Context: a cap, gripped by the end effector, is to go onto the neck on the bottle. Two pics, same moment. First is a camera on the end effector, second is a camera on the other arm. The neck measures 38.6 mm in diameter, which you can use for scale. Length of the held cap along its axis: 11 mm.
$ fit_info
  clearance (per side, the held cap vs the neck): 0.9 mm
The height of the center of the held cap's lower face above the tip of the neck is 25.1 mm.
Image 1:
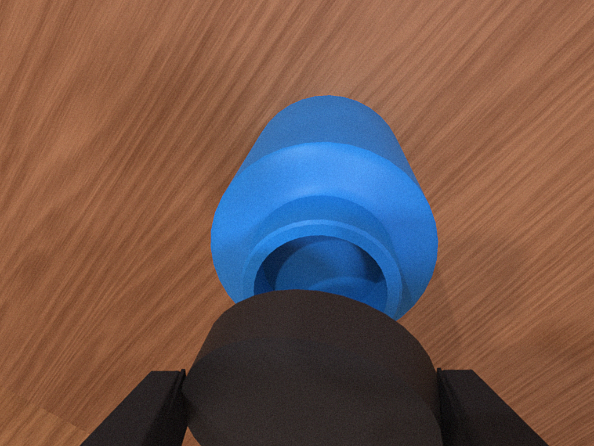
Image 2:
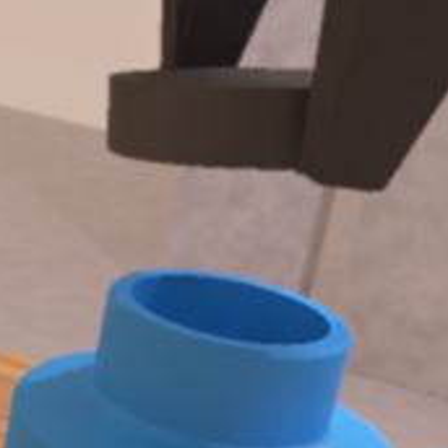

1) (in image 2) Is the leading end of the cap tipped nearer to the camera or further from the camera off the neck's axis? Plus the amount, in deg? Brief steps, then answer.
If it were straight, the cap would be seen about 79° from end-on
It's seen about 83° from end-on
Its tail end leans 83 - 79 = 4° further from the camera, so its leading end points nearer to the camera
So: nearer, 4°
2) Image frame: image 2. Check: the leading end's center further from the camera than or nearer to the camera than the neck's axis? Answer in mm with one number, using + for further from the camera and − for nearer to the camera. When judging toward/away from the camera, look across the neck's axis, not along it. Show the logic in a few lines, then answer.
Image 2: leading end at (253, 151), neck at (230, 307)
Image 1: leading end at (315, 380), neck at (319, 295)
Let g be the gap along the axis, d the offset away from image 2's camera, and s the offset to the right in image 2
s ≈ -1.8 mm
In image 2 it looks 23.8 mm out along the axis: 0.96 g + 0.29 d = 23.8
In image 1 it looks 0.1 mm across the axis (right is positive): -0.9 d + 0.44 s = 0.1
Solving: g = 25.1 mm, d = -1.0 mm
So: -1.0
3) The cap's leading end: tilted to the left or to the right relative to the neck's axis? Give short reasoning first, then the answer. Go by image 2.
Leading end at (253, 151)
10 mm back along its center line: (257, 84)
If it were straight, that would be at (267, 85)
The difference has a component of 10.9 px to the left
At about 6.86 px/mm, that's 10.9 / 6.86 = 1.6 mm
Its tail end leans asin(1.6 / 10) = 9° that way, so its leading end points to the right
So: right
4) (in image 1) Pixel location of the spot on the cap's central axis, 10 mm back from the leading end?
(305, 428)
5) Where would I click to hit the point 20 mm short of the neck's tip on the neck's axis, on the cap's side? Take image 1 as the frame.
(316, 353)
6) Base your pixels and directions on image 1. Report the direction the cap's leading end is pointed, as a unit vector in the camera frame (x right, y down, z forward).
[0.20, -0.51, 0.83]
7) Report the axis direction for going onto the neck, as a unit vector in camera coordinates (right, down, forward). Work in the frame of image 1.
[0.08, -0.42, 0.90]
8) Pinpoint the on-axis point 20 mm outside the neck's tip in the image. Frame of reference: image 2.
(257, 185)
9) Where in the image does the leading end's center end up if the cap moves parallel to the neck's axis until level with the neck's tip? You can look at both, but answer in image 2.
(218, 307)
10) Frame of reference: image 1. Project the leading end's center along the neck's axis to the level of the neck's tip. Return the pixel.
(319, 302)
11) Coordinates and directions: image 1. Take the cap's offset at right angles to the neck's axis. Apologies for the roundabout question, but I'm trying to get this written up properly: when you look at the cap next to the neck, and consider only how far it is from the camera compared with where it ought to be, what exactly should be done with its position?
Move it closer to the camera
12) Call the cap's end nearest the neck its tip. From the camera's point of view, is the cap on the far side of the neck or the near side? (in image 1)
The far side
